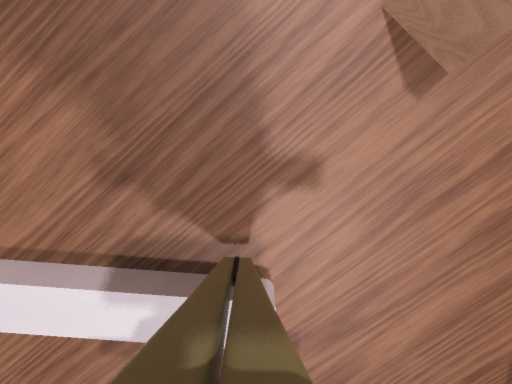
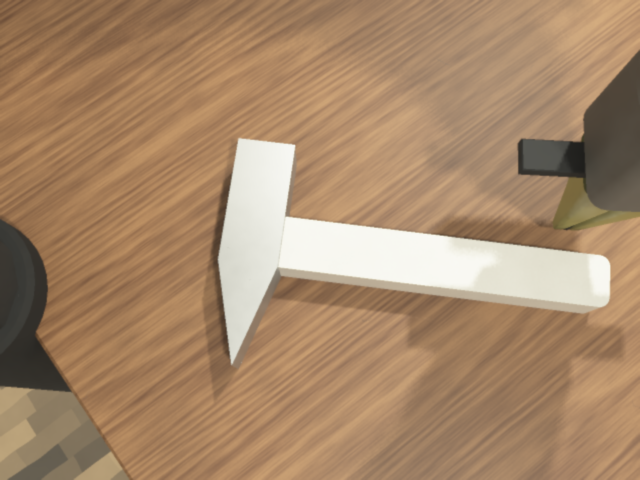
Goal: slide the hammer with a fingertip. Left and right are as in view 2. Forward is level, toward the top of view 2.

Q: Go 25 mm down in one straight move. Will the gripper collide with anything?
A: Yes
